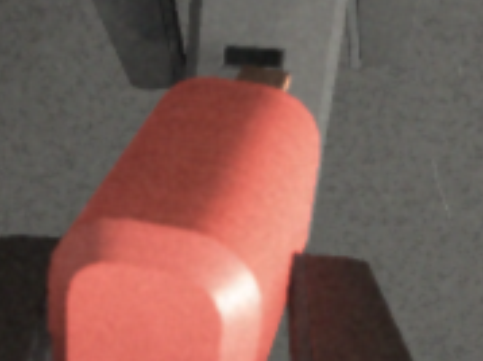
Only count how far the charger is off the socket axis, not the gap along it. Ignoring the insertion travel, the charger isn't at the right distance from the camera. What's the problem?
It's too far from the camera.
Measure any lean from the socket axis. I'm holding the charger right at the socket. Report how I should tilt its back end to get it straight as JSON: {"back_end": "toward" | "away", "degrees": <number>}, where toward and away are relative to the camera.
{"back_end": "away", "degrees": 6}
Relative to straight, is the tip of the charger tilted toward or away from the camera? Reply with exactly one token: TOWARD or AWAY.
AWAY
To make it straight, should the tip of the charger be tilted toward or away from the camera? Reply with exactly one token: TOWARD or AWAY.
TOWARD
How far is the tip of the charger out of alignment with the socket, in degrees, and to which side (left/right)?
12 degrees, right
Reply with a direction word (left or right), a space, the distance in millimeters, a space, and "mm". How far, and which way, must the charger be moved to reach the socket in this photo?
left 2 mm
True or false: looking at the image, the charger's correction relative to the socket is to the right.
False
